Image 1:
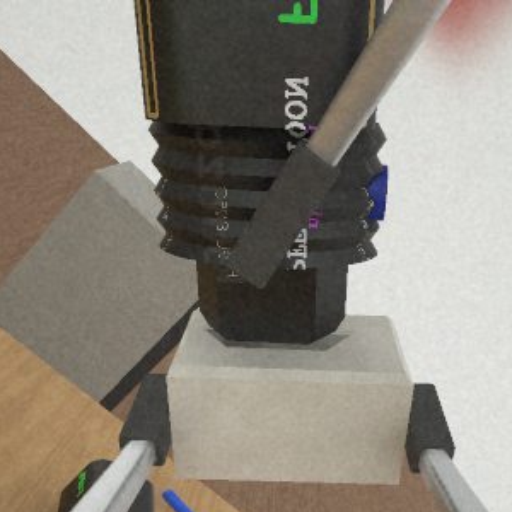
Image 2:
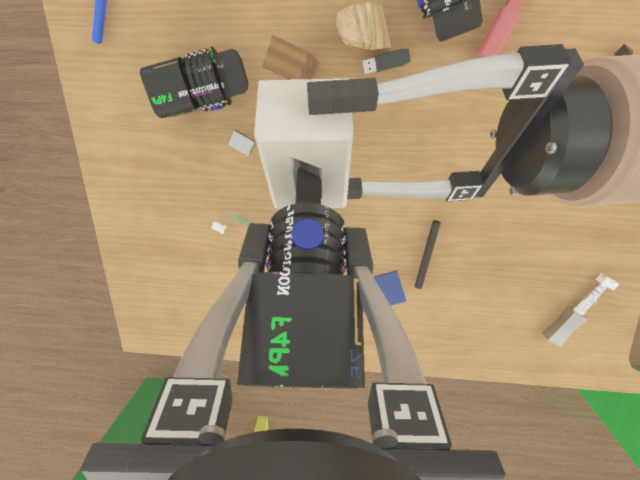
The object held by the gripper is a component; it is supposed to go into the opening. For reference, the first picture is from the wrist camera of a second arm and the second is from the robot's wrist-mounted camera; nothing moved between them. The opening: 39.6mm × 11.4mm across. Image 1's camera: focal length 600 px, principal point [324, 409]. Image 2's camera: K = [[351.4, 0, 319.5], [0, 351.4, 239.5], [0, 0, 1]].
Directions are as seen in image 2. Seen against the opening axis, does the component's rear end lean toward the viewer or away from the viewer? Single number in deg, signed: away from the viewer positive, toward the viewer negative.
1
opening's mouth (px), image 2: [308, 184]
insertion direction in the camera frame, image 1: [-0.06, 0.85, 0.52]
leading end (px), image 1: [269, 335]
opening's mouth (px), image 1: [277, 337]
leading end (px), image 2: [309, 188]
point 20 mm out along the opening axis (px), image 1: [278, 263]
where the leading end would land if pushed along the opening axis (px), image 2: [309, 186]
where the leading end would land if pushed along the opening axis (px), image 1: [269, 338]
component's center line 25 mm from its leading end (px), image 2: [307, 234]
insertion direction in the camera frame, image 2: [-0.01, -0.91, 0.42]
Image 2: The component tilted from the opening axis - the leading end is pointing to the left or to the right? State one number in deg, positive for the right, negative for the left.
2
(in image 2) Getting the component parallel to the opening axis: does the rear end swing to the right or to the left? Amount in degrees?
2° right
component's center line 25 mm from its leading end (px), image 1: [269, 238]
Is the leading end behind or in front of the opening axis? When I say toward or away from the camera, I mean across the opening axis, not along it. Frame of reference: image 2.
behind
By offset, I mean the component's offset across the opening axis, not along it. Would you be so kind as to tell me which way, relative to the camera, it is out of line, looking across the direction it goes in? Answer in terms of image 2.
Away from the camera
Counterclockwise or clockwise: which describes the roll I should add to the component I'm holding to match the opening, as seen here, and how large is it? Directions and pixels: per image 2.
Counterclockwise, 4°.
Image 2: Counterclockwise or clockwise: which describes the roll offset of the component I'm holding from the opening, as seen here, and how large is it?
Clockwise, 4°.
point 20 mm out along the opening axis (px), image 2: [308, 221]
